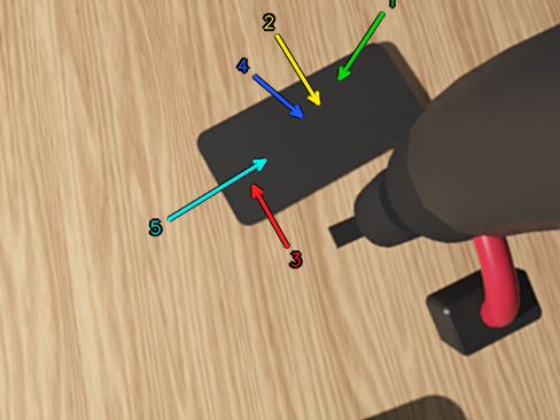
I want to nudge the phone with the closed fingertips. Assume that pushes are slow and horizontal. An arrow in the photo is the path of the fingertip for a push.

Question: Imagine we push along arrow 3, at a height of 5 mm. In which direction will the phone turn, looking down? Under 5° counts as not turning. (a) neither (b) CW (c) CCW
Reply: b
